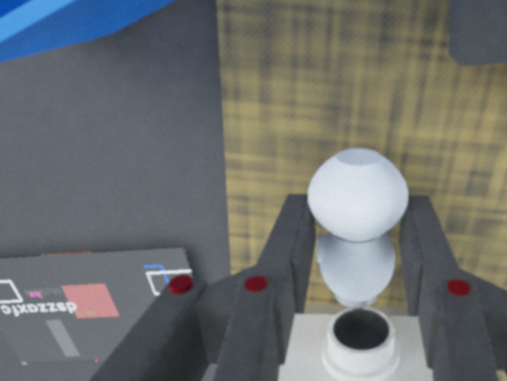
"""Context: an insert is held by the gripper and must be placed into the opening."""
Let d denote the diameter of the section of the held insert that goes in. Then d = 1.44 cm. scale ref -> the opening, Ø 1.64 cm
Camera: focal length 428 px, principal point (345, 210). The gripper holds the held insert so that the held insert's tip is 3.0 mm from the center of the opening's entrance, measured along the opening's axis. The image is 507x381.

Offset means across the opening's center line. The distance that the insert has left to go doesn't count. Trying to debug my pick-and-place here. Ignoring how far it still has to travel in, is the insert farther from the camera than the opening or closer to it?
Farther
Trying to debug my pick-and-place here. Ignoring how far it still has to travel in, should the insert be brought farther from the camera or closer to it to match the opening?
Closer
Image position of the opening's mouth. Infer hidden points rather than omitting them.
(361, 328)
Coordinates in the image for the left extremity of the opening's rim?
(334, 327)
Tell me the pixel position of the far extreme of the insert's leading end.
(356, 294)
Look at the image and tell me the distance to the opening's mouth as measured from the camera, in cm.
13.8 cm
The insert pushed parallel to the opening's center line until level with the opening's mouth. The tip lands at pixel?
(356, 308)
